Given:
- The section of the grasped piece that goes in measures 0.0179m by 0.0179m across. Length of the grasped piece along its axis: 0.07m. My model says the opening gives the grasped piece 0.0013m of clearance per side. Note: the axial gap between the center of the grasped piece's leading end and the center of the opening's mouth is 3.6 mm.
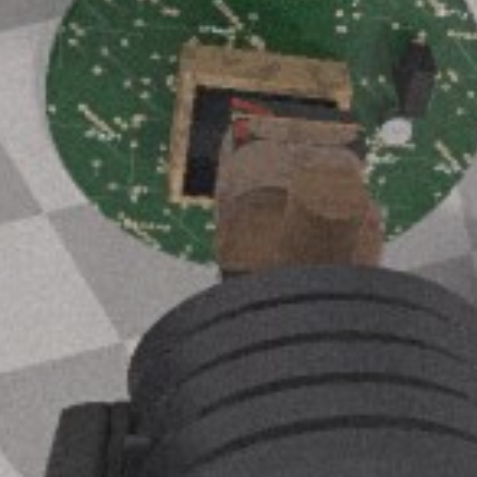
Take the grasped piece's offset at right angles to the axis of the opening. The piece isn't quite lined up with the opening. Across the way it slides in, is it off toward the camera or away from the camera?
toward

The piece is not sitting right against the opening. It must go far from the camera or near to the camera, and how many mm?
Far from the camera, by 2.0 mm.

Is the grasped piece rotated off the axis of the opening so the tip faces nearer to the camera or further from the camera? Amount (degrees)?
0.0°

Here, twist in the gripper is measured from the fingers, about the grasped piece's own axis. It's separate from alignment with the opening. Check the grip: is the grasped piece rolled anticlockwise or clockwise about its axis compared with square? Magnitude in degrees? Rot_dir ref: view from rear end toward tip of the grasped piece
clockwise, 12.2°

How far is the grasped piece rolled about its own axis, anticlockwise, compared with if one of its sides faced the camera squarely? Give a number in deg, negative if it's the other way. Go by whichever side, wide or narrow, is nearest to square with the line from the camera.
-15.3

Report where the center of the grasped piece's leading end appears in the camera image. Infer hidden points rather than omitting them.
(286, 151)

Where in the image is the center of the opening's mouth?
(258, 149)

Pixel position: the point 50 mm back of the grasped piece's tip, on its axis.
(325, 418)

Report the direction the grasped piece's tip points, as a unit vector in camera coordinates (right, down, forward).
[-0.20, -0.76, 0.62]

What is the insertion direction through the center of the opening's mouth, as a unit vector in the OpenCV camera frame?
[-0.20, -0.76, 0.62]

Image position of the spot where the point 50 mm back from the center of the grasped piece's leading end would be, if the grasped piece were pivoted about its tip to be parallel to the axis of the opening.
(325, 418)

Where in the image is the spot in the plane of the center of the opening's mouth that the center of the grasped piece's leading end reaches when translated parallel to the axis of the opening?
(283, 135)
